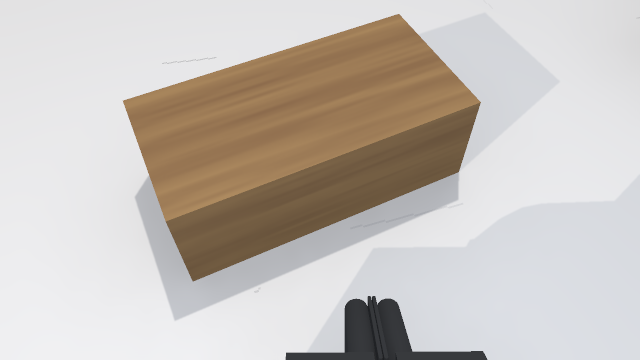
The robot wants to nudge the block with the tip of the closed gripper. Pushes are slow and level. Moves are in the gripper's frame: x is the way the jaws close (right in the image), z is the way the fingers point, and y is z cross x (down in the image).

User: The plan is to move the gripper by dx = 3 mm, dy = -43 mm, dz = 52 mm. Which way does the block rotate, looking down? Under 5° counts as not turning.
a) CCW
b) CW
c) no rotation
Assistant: a

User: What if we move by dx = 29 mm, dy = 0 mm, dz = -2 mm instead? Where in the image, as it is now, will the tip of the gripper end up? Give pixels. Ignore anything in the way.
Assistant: [503, 342]

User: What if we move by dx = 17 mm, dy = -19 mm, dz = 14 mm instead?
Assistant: [438, 237]

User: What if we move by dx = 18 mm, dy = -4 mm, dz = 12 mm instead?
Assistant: [439, 296]

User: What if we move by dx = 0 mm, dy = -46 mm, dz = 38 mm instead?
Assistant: [360, 113]

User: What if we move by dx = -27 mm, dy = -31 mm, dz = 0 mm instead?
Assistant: [243, 204]
